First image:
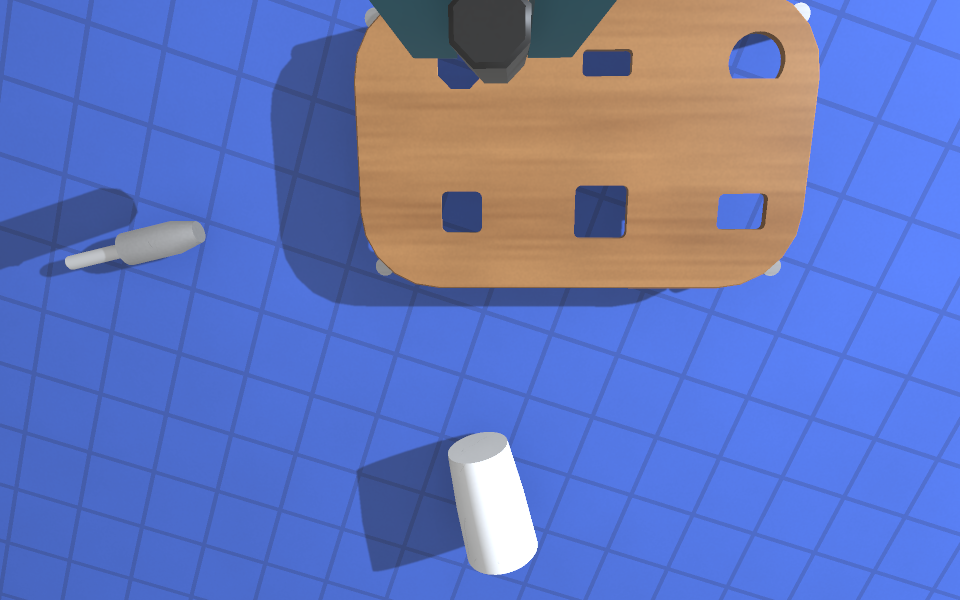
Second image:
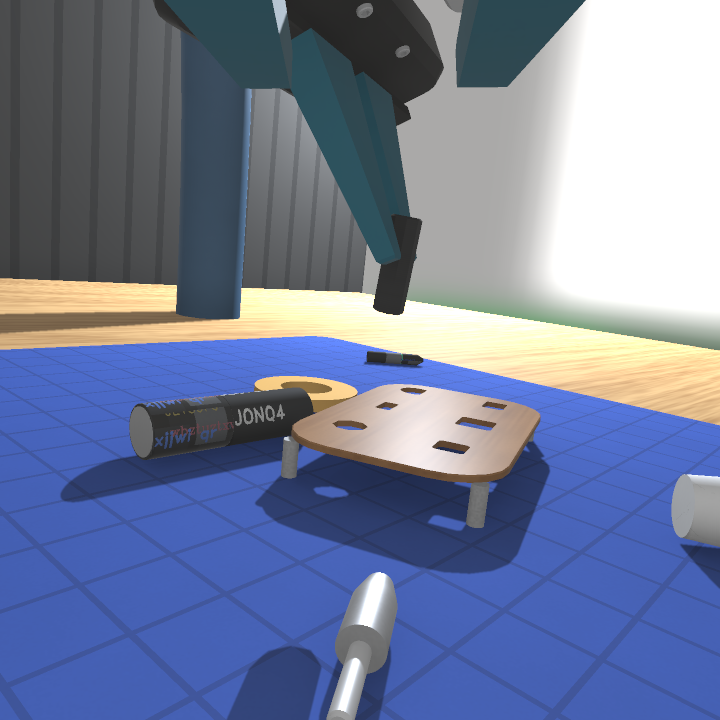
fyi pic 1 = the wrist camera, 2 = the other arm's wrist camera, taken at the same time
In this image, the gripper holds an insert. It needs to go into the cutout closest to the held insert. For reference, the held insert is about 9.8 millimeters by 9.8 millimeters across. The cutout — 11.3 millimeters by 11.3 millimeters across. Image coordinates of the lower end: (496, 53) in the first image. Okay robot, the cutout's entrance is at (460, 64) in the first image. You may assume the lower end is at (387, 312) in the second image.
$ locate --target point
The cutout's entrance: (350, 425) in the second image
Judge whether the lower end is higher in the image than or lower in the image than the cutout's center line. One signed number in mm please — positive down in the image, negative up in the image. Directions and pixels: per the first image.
+6.0
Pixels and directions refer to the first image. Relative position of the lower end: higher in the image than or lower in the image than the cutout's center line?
lower
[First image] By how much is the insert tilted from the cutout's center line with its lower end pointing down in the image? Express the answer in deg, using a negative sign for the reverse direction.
-6
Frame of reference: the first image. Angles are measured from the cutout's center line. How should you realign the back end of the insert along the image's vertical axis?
Tilt it up
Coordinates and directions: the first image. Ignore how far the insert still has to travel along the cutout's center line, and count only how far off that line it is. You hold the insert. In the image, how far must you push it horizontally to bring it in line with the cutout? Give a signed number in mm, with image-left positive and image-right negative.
+8.6 mm
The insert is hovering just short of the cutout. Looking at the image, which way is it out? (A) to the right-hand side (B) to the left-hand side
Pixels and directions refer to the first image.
A
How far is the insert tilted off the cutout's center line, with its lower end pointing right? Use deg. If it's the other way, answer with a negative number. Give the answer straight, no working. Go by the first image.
+2
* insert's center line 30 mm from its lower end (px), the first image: (490, 25)
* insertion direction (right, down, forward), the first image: [0.02, -0.21, 0.98]
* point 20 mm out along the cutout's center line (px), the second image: (355, 367)
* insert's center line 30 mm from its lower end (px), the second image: (405, 222)
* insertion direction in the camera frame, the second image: [-0.10, 0.98, 0.17]
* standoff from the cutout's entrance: 39.2 mm
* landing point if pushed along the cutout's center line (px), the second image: (375, 423)
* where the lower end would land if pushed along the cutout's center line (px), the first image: (495, 90)
